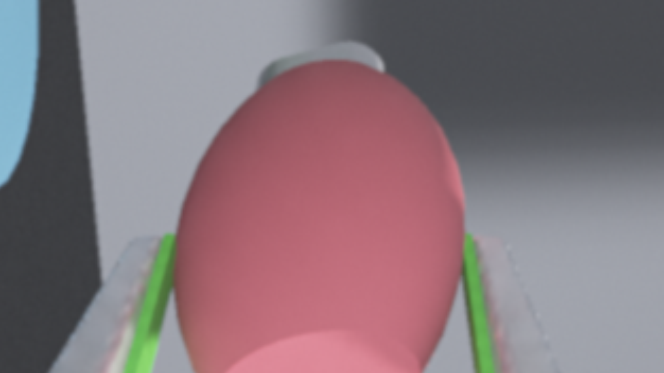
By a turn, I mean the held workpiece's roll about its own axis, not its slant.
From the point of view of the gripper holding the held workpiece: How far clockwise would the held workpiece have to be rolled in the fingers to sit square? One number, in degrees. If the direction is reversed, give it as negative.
15
